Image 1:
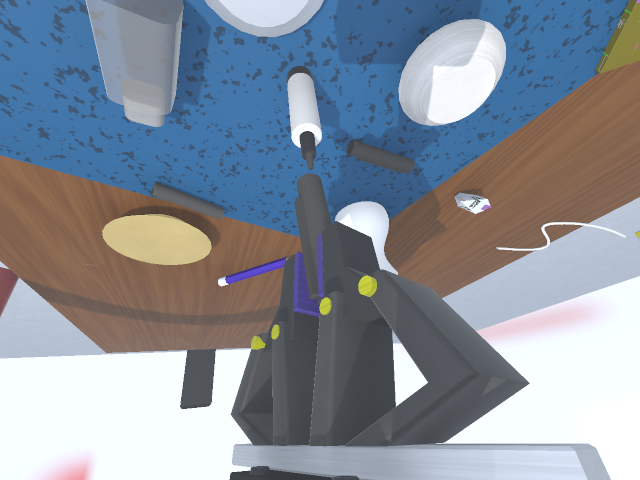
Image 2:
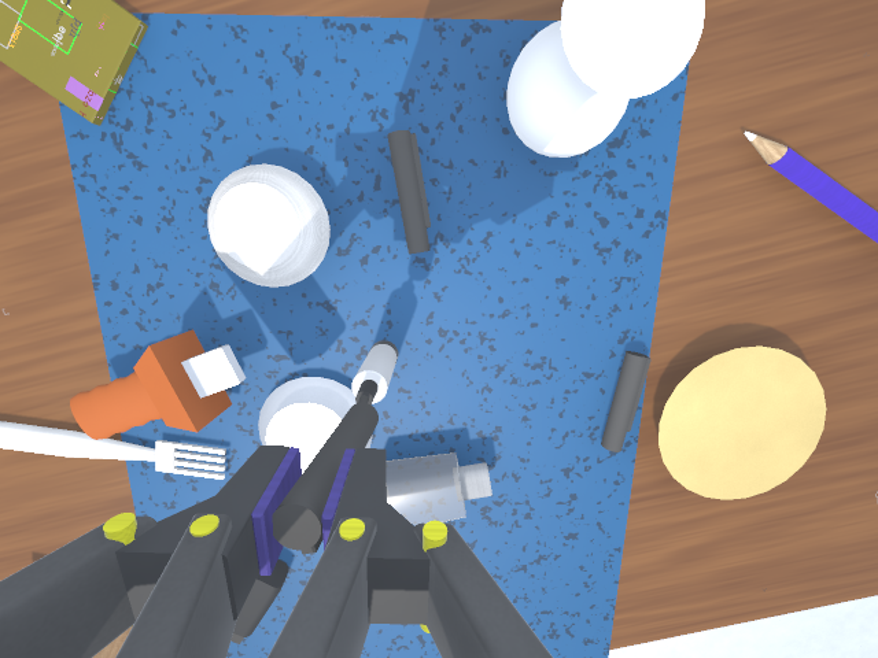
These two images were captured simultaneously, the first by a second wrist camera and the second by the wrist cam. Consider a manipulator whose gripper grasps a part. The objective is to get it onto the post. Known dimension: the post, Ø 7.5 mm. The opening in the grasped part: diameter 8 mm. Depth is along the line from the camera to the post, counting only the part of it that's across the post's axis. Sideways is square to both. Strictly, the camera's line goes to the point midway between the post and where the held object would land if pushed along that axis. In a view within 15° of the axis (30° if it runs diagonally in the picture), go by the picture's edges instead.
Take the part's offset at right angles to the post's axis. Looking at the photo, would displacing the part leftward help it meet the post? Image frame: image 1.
No
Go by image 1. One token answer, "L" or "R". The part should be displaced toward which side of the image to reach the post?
R
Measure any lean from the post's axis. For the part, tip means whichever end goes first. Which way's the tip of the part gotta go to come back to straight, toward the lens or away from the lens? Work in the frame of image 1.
Toward
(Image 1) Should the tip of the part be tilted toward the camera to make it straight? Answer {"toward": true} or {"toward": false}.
{"toward": true}
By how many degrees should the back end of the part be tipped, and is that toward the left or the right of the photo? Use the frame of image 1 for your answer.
4°, toward the left.
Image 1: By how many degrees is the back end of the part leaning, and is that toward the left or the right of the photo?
4°, toward the right.
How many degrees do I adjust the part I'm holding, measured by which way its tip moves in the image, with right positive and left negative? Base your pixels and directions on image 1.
4°
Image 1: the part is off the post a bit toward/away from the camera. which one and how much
away, 2 mm
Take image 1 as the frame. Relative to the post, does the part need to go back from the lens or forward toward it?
Forward toward the lens, 2 mm.
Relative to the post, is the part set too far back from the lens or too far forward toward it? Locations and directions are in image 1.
Too far back from the lens, 2 mm.
